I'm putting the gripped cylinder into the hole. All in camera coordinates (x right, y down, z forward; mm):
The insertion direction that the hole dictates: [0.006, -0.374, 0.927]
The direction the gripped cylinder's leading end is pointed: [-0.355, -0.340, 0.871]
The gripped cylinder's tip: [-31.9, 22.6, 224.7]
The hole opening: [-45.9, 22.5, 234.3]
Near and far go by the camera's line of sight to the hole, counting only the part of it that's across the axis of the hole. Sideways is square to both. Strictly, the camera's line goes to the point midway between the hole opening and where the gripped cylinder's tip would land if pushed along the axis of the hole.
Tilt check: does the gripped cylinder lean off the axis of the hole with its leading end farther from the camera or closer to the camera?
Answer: farther
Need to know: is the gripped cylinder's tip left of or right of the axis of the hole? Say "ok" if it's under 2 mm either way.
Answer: right
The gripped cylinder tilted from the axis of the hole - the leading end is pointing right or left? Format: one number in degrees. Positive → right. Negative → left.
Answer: -20
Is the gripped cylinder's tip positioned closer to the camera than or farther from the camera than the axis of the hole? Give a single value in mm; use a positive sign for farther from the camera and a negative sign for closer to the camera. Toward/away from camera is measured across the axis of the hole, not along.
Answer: -8
